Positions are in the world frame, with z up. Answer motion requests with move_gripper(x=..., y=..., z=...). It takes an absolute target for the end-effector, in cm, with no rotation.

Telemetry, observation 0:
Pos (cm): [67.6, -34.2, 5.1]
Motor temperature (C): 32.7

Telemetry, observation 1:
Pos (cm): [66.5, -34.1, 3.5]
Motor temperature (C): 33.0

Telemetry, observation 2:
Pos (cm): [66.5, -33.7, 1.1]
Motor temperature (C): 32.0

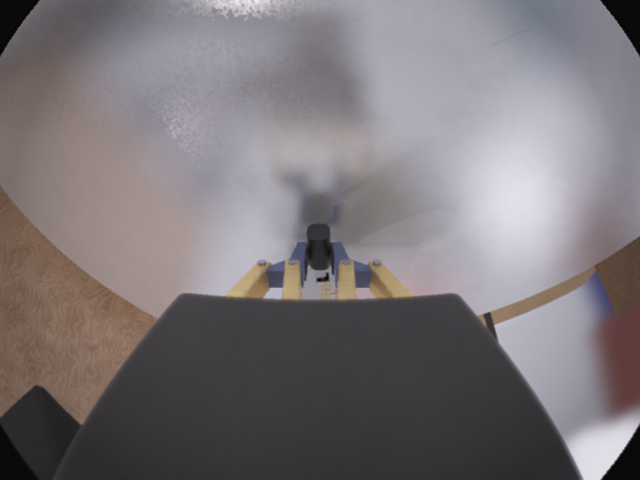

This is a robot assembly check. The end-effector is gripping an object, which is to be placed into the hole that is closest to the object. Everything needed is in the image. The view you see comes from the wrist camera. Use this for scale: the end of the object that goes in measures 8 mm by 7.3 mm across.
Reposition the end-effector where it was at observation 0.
move_gripper(x=67.6, y=-34.2, z=5.1)
